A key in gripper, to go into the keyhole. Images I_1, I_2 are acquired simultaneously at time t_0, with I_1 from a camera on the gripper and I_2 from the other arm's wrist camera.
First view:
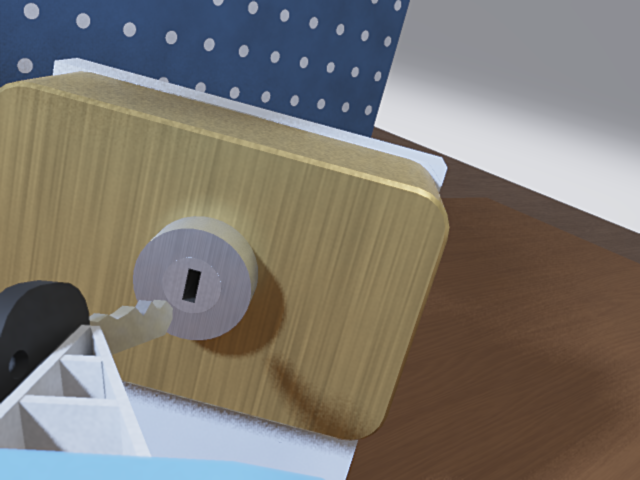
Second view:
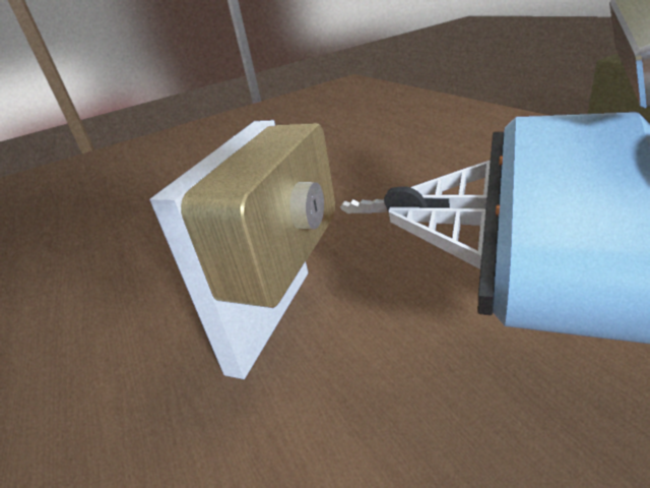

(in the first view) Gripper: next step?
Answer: Swing the key's back end 10° right and 15° down in the image, pivoting on its leading end. Twist it 14° clockwise, as seen from its back end. Move the key 0.8 mm right and 0.7 mm down in the image. Then guide it straight in.
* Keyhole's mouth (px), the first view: (191,285)
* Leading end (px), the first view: (166,313)
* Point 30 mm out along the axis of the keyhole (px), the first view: (151,344)
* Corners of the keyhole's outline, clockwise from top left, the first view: (188,268), (201,271), (194,303), (181,299)
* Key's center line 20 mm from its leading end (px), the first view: (114,329)
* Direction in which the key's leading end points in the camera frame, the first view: [0.25, -0.04, 0.97]
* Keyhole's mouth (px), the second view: (315,205)
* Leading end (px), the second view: (342,206)
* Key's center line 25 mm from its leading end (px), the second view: (379,205)
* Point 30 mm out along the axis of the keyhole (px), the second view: (364,207)
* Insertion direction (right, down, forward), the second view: [-0.93, -0.06, 0.36]
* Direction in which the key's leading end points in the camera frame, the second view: [-0.77, -0.03, 0.64]
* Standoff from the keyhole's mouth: 17.1 mm
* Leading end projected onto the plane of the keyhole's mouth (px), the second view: (314,206)
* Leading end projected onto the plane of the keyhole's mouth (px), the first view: (188,282)

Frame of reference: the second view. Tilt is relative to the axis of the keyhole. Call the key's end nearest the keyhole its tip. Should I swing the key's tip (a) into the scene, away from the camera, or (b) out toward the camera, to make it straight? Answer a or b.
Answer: b

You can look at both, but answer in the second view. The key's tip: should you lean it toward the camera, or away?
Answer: toward
